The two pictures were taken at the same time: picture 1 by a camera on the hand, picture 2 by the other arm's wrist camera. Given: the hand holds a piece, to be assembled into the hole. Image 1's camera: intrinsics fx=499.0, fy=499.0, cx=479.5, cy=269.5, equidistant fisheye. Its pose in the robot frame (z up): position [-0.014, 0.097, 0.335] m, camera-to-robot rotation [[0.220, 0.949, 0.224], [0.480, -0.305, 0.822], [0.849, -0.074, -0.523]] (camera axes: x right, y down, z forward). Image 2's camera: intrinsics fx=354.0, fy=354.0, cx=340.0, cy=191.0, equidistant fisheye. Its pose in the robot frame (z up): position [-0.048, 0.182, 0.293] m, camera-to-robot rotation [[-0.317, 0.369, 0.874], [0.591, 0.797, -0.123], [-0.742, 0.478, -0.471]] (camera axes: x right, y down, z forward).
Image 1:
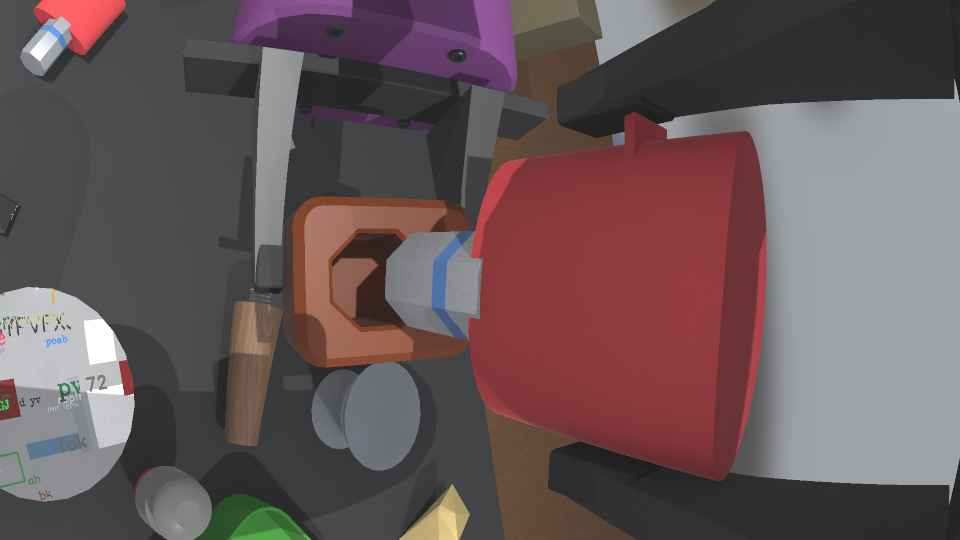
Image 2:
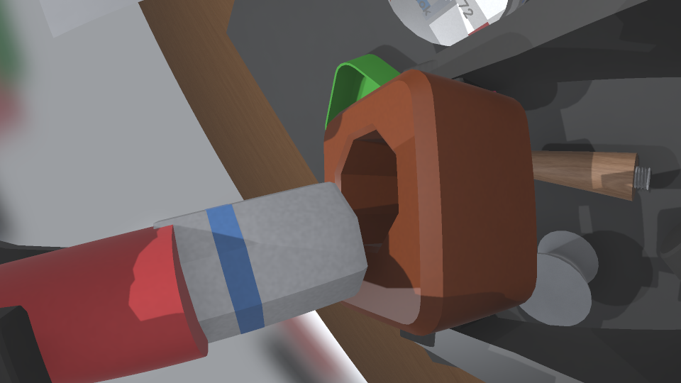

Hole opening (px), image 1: (379, 279)
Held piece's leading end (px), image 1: (422, 279)
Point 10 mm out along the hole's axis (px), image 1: (393, 279)
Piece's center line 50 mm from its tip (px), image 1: (618, 298)
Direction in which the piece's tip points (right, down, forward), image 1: [-0.67, -0.04, 0.74]
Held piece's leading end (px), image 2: (338, 236)
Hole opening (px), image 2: (361, 189)
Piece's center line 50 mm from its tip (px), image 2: (63, 308)
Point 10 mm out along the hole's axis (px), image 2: (311, 188)
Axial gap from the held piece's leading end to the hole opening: 4.9 mm
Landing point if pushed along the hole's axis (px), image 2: (362, 235)
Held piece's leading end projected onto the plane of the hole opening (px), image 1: (414, 279)

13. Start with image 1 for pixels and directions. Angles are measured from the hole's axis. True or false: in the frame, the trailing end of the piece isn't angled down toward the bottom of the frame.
False

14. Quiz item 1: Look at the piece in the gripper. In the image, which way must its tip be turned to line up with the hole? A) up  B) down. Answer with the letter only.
B

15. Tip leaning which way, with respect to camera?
Toward the camera.

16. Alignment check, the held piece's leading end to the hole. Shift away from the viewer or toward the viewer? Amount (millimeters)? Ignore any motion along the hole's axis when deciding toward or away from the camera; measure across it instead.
Toward, 8.5 mm

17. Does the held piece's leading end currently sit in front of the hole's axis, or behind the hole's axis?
Behind

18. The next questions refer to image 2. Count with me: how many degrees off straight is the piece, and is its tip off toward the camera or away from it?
3 degrees, toward the camera.

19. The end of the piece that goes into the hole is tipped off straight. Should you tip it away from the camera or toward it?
away
